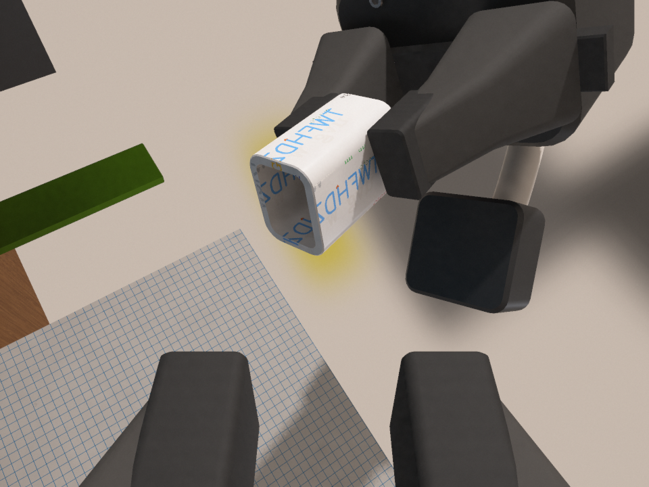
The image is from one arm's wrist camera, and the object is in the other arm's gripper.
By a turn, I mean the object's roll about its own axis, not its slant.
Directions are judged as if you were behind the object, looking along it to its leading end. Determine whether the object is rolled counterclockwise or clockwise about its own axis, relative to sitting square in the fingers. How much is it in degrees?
Counterclockwise, 11.8 degrees

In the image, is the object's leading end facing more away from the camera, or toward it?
Toward
